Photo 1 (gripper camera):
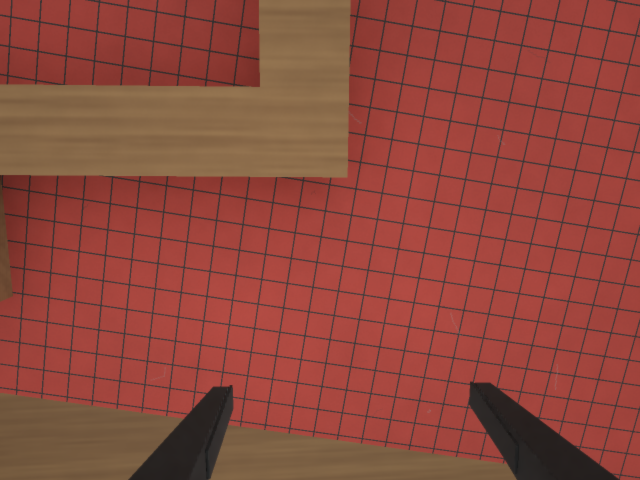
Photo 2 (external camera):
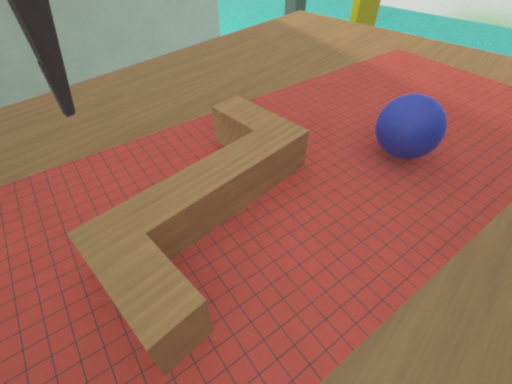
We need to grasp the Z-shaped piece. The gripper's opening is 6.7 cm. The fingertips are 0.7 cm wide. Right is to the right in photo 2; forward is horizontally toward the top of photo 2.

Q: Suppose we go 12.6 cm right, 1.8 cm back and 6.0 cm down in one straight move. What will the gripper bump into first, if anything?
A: The Z-shaped piece
